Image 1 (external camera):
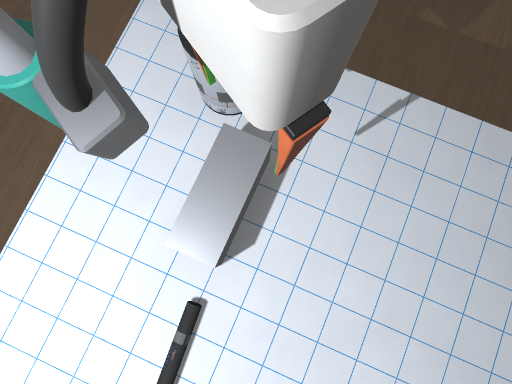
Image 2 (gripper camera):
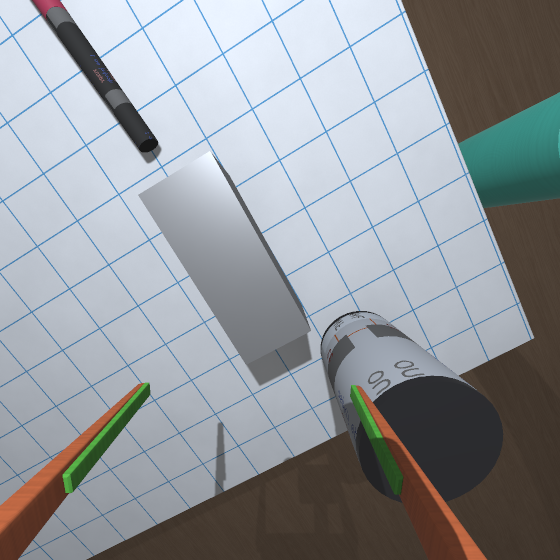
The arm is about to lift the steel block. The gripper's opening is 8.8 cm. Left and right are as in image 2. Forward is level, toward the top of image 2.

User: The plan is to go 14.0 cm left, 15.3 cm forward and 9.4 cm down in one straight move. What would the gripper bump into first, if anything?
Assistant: The steel block
